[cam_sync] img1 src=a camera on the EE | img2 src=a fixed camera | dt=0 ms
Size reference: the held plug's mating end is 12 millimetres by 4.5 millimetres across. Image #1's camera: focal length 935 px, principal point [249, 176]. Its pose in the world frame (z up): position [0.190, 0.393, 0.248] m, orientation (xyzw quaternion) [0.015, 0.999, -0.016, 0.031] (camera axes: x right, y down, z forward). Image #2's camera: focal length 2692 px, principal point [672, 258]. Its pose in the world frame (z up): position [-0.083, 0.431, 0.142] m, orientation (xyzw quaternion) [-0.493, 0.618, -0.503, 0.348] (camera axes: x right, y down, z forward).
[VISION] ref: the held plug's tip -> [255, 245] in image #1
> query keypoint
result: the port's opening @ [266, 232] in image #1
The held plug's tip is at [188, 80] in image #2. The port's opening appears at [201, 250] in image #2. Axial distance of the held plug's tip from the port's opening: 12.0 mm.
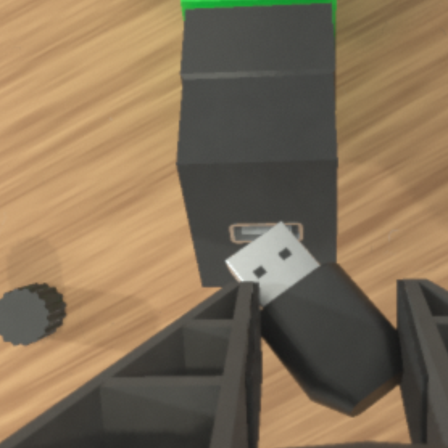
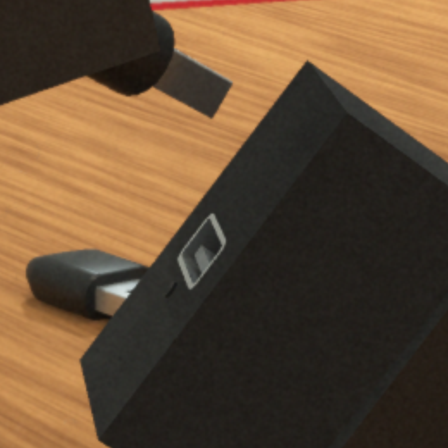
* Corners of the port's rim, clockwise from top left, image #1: [232, 226], [298, 224], [299, 239], [234, 241]
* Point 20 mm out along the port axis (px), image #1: [266, 325]
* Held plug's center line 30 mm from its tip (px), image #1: [363, 376]
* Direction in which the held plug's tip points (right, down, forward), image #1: [-0.56, -0.65, 0.51]
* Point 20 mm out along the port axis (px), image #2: [46, 144]
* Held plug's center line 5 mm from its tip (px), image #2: [158, 63]
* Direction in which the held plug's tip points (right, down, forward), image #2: [0.47, 0.29, 0.84]
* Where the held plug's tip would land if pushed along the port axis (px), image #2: [279, 145]
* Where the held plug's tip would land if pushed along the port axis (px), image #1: [256, 190]
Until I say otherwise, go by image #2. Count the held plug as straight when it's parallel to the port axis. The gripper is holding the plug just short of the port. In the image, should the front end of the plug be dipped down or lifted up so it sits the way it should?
down
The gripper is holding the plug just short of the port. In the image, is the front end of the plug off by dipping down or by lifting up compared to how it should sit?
up
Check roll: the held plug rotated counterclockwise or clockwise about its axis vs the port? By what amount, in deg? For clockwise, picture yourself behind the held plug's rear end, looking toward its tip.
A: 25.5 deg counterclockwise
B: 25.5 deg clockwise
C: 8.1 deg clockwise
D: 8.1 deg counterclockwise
D
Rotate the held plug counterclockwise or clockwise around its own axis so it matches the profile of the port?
Clockwise
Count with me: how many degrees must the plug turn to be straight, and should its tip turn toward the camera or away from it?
34.6 degrees, toward the camera.
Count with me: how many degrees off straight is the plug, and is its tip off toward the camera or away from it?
34.6 degrees, away from the camera.
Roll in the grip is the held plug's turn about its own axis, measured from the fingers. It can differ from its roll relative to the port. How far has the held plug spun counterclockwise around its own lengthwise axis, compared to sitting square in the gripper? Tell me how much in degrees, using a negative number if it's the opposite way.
8.4
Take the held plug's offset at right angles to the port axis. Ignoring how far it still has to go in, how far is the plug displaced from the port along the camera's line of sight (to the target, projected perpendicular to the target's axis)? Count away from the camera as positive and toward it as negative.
-0.6 mm
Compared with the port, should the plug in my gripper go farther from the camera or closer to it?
It should go farther from the camera.
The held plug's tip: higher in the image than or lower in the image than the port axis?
Higher
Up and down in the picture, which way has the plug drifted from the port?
Up
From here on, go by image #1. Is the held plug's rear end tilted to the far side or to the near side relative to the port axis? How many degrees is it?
Near side, 0.9 deg
